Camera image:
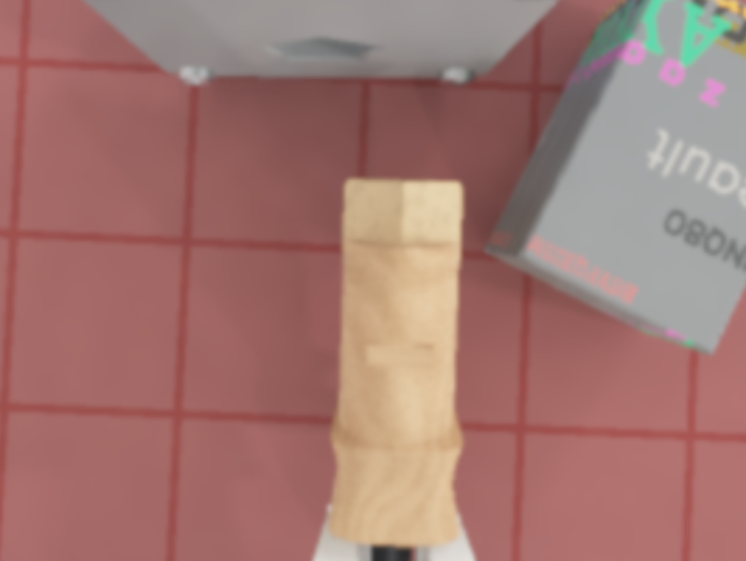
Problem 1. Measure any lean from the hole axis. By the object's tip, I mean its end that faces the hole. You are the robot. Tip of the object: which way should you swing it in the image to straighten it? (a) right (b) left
b
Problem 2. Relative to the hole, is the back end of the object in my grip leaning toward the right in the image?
No
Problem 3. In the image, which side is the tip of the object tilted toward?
Right
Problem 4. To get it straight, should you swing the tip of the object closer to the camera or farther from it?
farther
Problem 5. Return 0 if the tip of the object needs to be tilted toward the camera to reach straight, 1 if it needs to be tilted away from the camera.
1
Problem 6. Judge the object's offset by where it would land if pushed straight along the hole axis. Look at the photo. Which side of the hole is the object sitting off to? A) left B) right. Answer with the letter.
B
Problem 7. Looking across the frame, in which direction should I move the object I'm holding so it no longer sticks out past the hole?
To the left.
